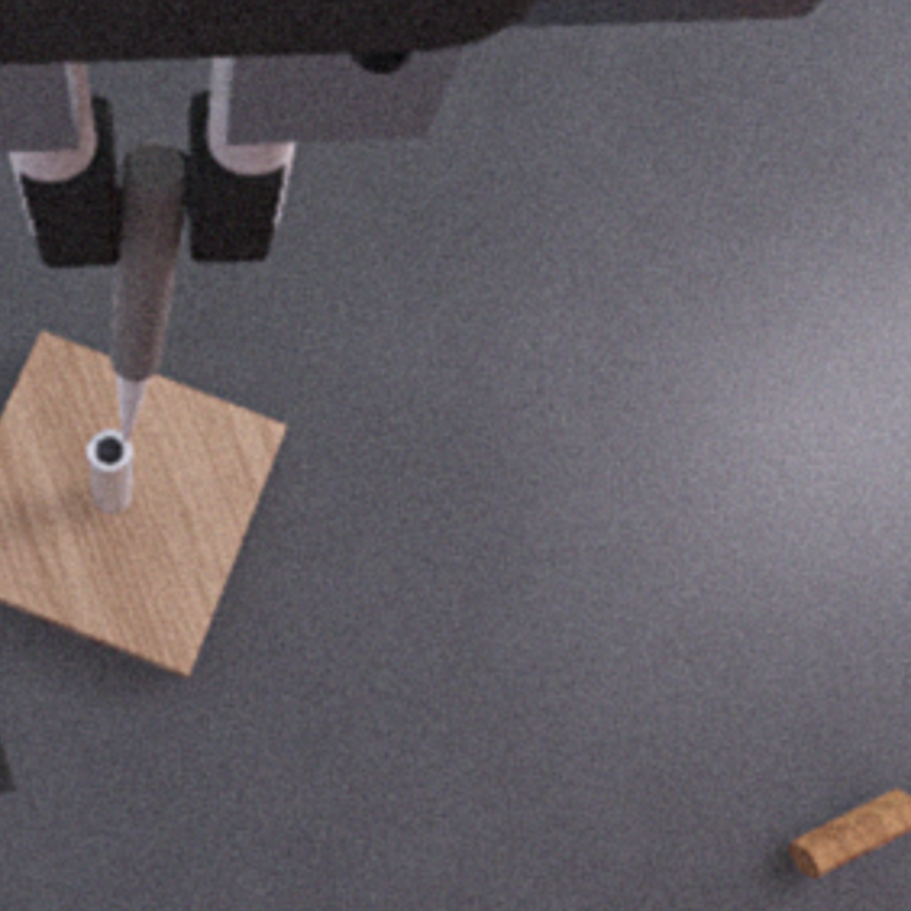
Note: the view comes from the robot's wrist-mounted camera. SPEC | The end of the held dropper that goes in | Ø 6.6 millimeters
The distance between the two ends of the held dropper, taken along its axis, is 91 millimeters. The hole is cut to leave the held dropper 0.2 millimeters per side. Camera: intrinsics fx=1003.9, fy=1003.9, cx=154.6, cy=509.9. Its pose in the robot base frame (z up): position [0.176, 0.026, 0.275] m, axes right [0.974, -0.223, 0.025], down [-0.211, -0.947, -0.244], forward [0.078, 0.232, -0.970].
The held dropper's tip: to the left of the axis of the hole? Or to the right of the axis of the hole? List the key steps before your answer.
Bottom at (125, 440), hole at (109, 450)
Gap along the axis ≈ 25.7 mm
Pushed straight in, it lands at (126, 475)
Its miss has a component of 15.4 px right
Scale that way ≈ 4.35 px/mm
Offset = 15.4 / 4.35 = 3.5 mm
=> Right
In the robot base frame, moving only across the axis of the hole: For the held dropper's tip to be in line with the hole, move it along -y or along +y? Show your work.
Move right ≈ -3.6 mm, along [0.98, -0.18, 0.00]
Move to the far side ≈ 6.0 mm, along [0.18, 0.98, 0.00]
y: -3.6 × -0.18 + 6.0 × 0.98 = 6.5 mm
=> +y
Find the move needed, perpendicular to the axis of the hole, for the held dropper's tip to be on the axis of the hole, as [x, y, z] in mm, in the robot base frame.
[-2.4, 6.6, 0.0]
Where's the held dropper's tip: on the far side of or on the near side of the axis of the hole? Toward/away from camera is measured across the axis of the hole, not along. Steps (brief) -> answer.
Bottom at (125, 440), hole at (109, 450)
Gap along the axis ≈ 25.7 mm
Pushed straight in, it lands at (126, 475)
Its miss has a component of 25.1 px to the near side
Scale that way ≈ 4.16 px/mm
Offset = 25.1 / 4.16 = 6.0 mm
=> Near side
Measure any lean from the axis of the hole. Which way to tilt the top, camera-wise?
Toward the camera.
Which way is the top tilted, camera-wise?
Away from the camera.
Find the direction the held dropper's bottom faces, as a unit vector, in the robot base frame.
[-0.05, -0.04, -1.00]
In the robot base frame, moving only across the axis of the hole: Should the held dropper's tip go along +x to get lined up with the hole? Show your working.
Move right ≈ -3.6 mm, along [0.98, -0.18, 0.00]
Move to the far side ≈ 6.0 mm, along [0.18, 0.98, 0.00]
x: -3.6 × 0.98 + 6.0 × 0.18 = -2.4 mm
=> No
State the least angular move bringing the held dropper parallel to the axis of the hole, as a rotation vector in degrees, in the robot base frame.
[2, -3, 0]
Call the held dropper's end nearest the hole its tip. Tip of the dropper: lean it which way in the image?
Right
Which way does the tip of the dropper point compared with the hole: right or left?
Left
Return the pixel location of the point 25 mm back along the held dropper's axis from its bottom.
(131, 390)
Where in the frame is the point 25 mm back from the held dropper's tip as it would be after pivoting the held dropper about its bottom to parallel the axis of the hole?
(125, 397)
